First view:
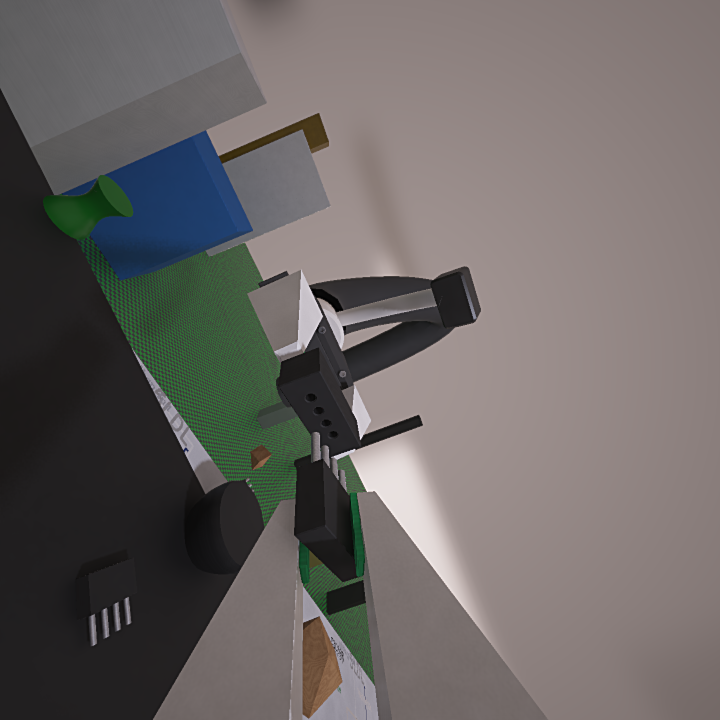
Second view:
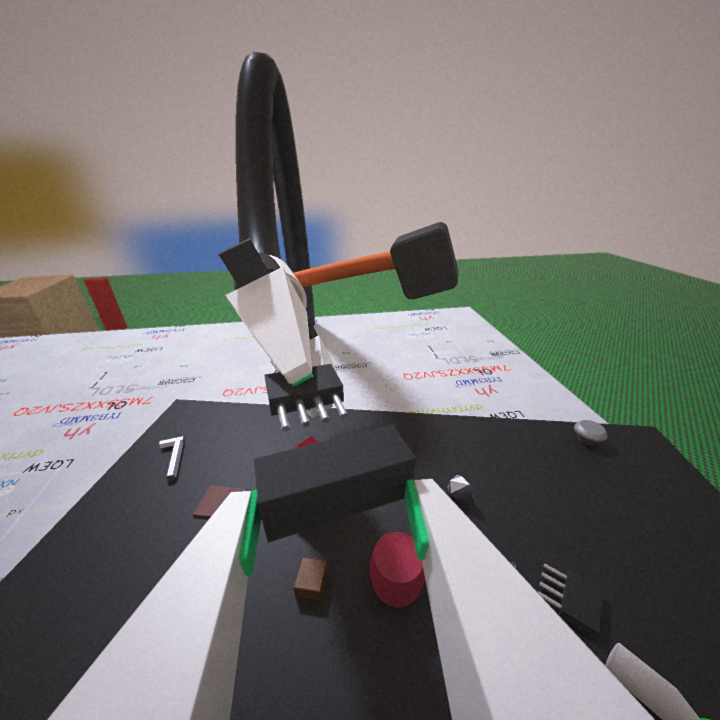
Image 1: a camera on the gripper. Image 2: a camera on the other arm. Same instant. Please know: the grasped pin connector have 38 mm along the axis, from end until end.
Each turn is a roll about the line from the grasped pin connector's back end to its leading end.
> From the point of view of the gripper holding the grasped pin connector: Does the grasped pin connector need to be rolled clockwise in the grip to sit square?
Yes
